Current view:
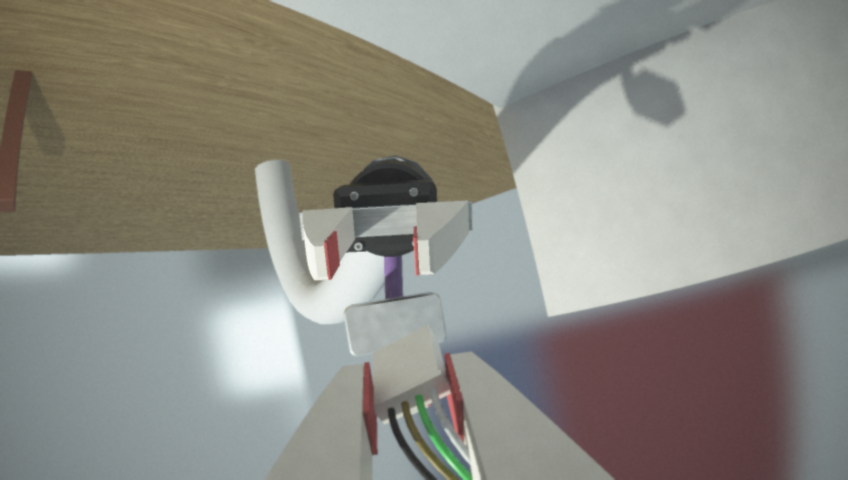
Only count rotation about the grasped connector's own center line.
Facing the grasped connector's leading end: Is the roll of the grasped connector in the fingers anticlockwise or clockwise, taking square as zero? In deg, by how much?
clockwise, 24.5°
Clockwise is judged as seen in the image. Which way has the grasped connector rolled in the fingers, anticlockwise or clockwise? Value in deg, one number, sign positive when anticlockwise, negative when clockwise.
24.5
